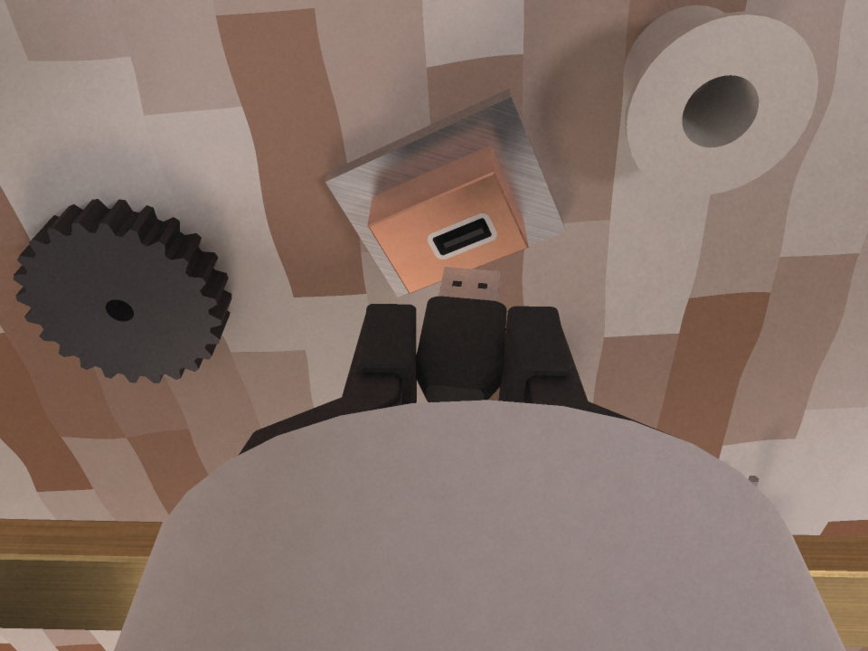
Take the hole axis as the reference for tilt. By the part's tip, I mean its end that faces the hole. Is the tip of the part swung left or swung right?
It's swung right.

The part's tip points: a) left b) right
b

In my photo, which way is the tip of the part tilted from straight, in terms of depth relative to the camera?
Toward the camera

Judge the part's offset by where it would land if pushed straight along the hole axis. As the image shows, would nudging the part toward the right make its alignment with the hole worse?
Yes

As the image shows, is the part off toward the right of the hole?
Yes

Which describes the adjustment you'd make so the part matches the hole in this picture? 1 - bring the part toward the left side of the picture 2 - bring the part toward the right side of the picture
1

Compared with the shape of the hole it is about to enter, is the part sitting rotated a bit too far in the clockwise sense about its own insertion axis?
Yes

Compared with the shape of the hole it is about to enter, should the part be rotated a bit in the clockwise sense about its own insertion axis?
No

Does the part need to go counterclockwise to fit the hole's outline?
Yes

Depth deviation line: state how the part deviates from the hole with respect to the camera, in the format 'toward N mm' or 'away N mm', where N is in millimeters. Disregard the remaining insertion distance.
away 2.9 mm
